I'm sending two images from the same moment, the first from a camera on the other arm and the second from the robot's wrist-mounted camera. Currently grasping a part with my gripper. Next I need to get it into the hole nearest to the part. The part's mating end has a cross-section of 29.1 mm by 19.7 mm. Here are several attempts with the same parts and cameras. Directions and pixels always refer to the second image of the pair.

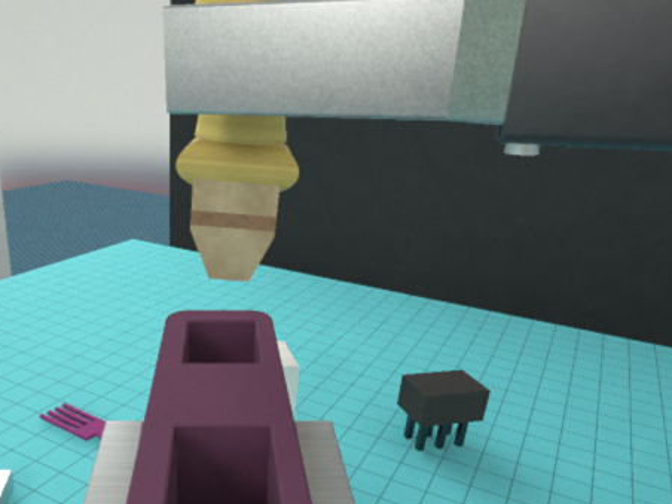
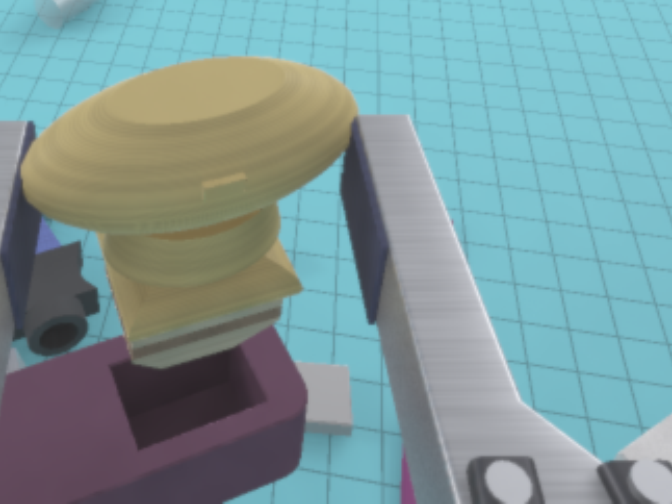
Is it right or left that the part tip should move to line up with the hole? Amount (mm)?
0.8 mm left
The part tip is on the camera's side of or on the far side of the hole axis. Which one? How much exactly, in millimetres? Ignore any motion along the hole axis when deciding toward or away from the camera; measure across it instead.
1.9 mm to the camera's side
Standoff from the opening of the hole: 19.7 mm

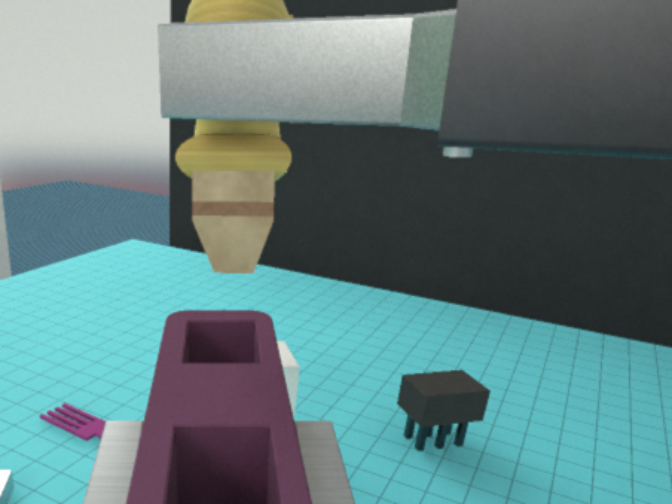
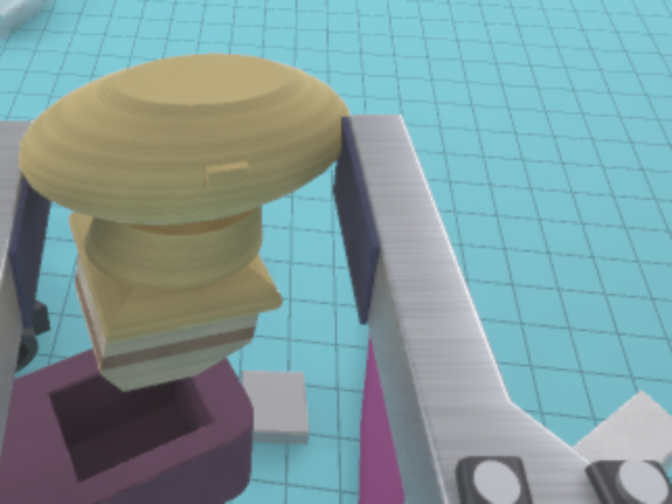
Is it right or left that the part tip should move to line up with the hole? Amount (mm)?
5.5 mm left
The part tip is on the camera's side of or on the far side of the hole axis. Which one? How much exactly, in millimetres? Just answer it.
2.1 mm to the camera's side
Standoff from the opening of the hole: 18.9 mm

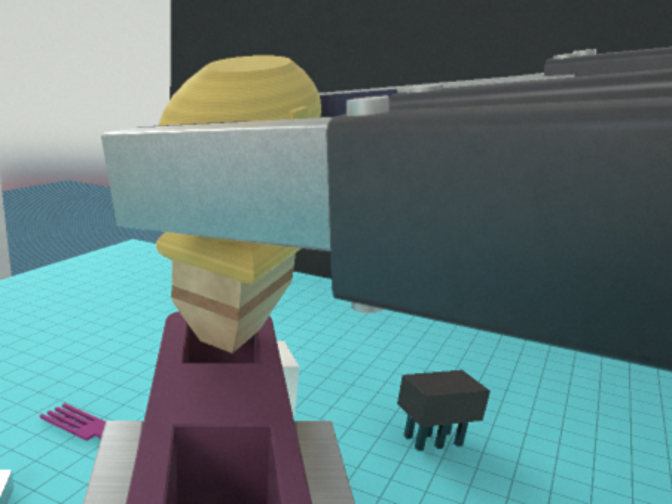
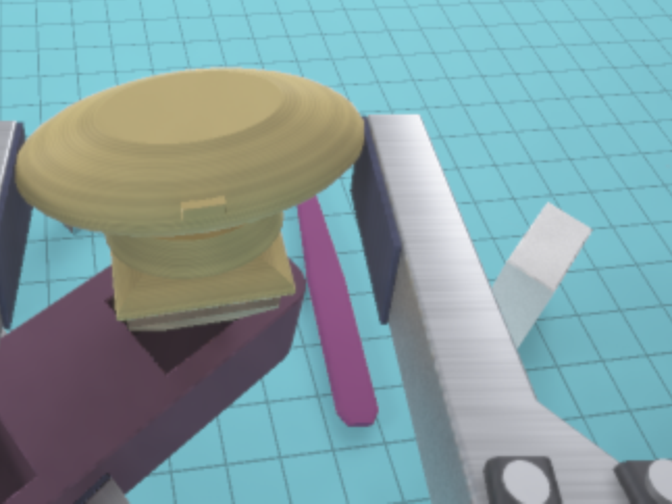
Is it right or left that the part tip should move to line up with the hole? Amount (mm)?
1.8 mm left
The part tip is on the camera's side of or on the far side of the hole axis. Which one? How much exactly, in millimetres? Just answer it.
1.8 mm to the camera's side
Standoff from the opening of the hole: 1.6 mm

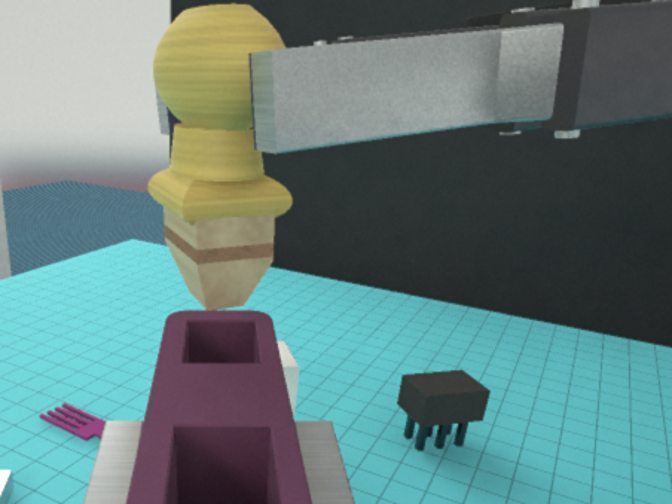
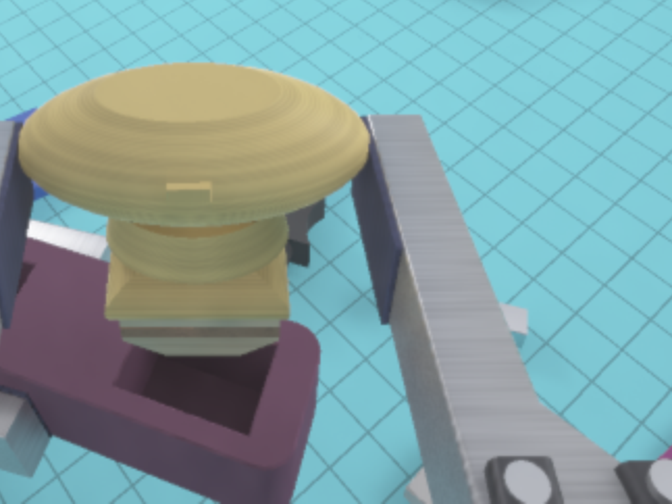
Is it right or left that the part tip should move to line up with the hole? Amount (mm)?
1.9 mm left
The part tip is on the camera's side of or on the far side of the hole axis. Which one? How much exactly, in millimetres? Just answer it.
0.9 mm to the far side
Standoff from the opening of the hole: 11.5 mm

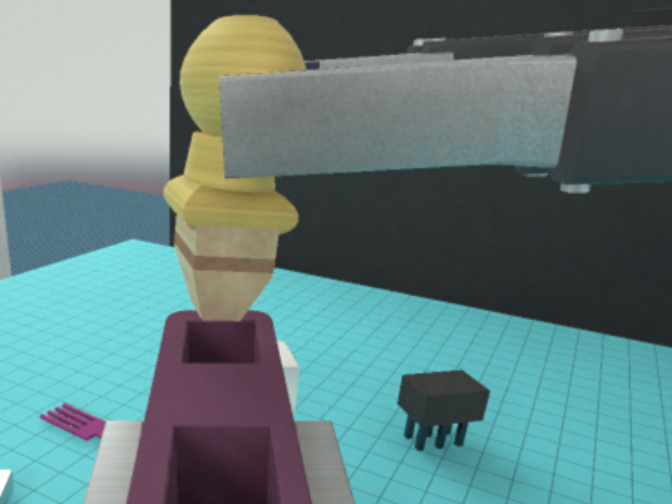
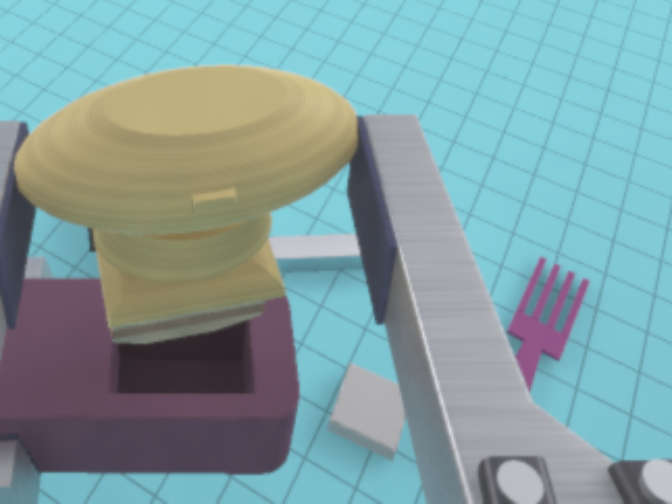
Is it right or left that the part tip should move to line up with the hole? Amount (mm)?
1.9 mm right
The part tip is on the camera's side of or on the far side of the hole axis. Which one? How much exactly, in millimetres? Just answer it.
1.8 mm to the far side
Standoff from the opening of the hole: 9.4 mm
